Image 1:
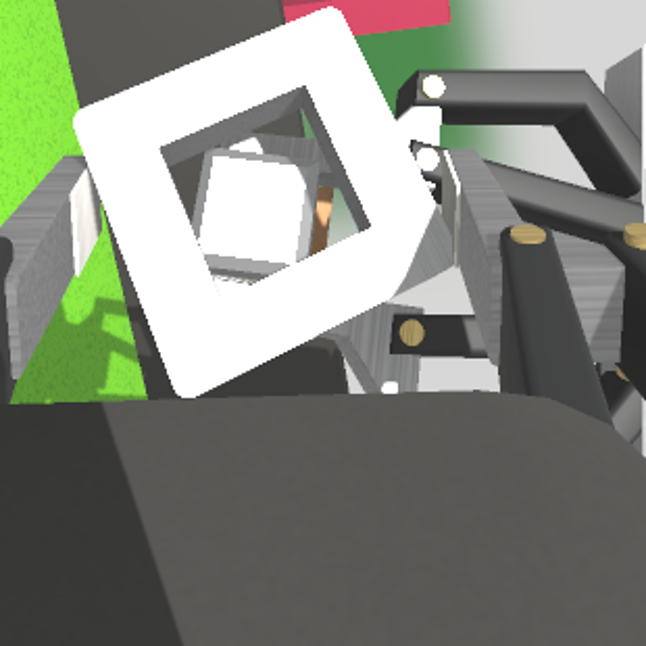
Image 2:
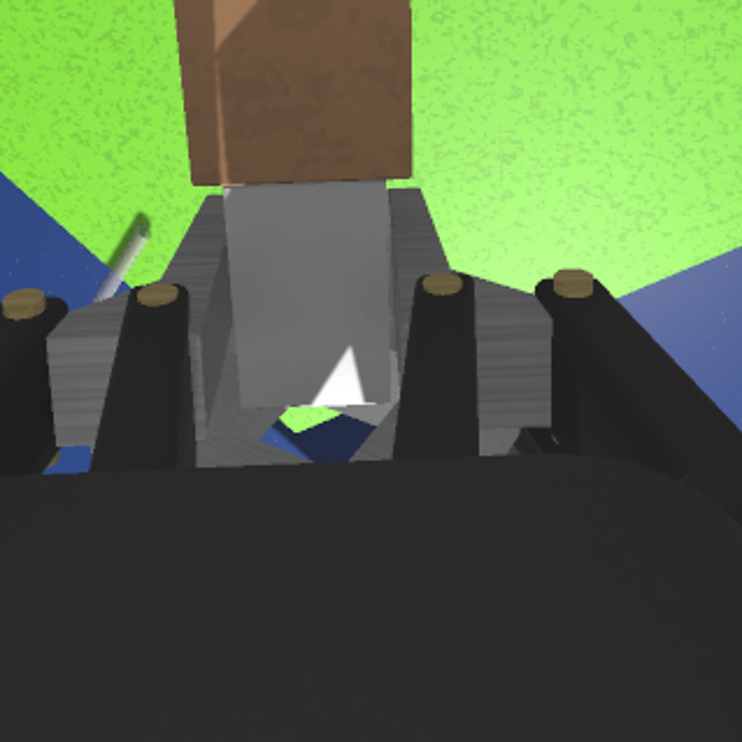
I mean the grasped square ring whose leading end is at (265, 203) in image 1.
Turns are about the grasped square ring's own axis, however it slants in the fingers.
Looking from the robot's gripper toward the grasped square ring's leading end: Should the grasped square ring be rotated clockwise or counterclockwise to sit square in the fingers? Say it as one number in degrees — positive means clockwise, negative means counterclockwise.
24
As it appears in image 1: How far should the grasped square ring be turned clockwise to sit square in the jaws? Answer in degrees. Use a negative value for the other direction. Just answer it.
24
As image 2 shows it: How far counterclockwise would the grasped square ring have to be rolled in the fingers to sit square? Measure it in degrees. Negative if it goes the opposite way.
24
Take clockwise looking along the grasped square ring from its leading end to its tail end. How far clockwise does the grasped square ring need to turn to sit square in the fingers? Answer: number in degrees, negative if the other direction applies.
-24
